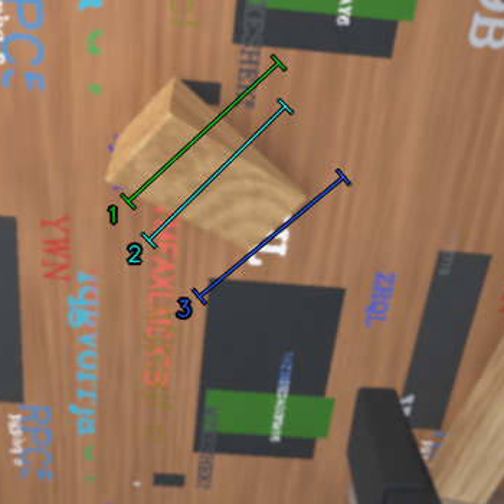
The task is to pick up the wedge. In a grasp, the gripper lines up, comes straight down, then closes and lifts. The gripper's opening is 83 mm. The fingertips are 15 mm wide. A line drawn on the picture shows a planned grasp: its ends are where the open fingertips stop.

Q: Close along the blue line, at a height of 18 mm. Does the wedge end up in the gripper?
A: No
